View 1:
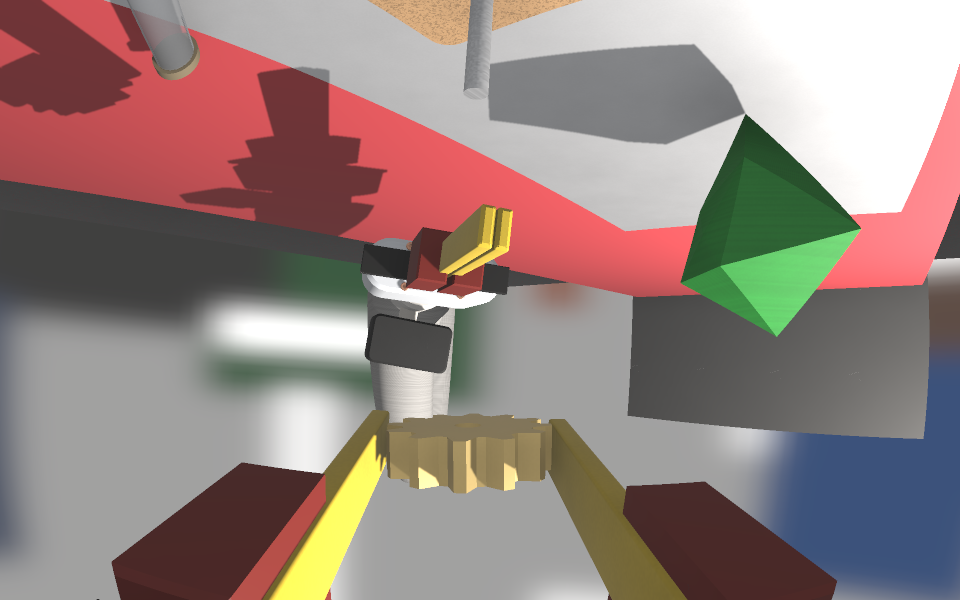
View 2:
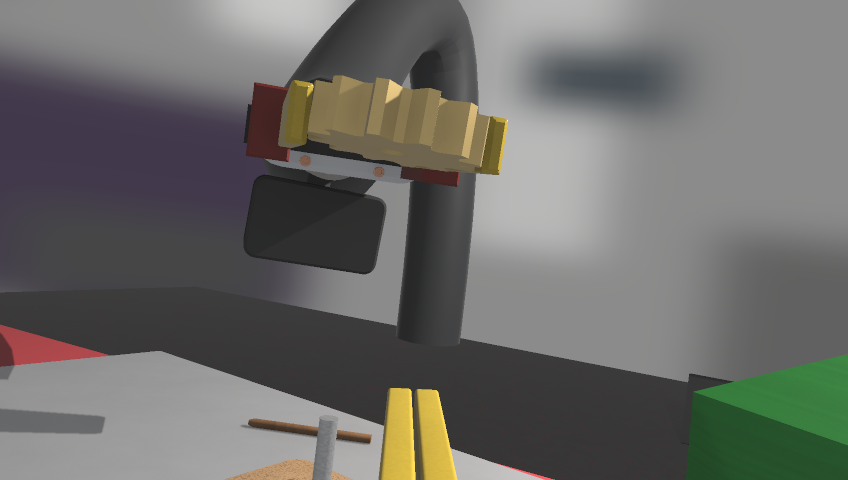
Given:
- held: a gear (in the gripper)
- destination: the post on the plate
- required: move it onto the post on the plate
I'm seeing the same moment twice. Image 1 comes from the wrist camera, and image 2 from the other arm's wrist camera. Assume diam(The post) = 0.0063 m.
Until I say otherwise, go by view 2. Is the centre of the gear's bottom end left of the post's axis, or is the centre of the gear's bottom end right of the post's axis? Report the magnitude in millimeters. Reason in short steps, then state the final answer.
Leading end at x=393, y=152, post at x=329, y=418
Gap along the axis ≈ 87.1 mm
Pushed straight on, it lands at x=355, y=458
Its miss has a component of 30.9 px right
Scale that way ≈ 3.24 px/mm
Offset = 30.9 / 3.24 = 9.5 mm
Final answer: right, 9.5 mm

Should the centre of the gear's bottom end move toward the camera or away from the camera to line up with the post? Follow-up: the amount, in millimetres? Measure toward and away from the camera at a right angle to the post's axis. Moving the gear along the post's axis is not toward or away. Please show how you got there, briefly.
View 2: leading end at x=393, y=152, post at x=329, y=418
View 1: leading end at x=468, y=425, post at x=475, y=93
Let g be the gap along the axis, d the offset away from view 2's camera, and s the offset to the right in view 2
s ≈ 9.6 mm
In view 2 it looks 73.0 mm out along the axis: 0.96 g + 0.3 d - 0.01 s = 73.0
In view 1 it looks 93.4 mm out along the axis: 0.87 g - 0.48 d + 0.09 s = 93.4
Solving: g = 87.1 mm, d = -35.0 mm
Final answer: away, 35.0 mm

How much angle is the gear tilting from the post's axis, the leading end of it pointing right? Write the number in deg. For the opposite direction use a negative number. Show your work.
Leading end at x=393, y=152
10 mm back along its center line: x=399, y=118
If it were straight, that would be at x=397, y=117
The difference has a component of 2.1 px right
At about 3.54 px/mm, that's 2.1 / 3.54 = 0.6 mm
Its tail end leans asin(0.6 / 10) = 3° that way, so its leading end points left
Final answer: -3
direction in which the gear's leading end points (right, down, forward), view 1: [-0.01, -1.00, 0.09]
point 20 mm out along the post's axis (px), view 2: x=336, y=359
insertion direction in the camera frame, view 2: [-0.12, 0.99, 0.01]
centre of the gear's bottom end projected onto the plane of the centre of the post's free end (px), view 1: x=482, y=147

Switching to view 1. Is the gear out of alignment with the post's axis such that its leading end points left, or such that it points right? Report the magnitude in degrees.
left, 4°
